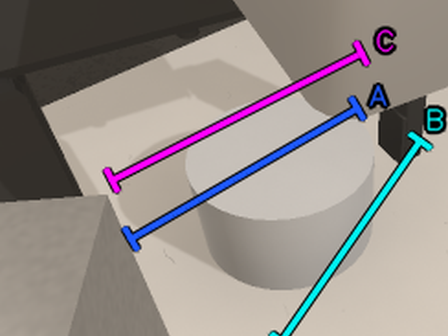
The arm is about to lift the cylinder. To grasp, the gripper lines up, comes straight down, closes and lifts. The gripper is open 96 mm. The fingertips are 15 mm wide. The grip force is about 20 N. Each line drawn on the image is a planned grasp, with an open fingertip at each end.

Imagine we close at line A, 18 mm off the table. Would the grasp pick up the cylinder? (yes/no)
yes
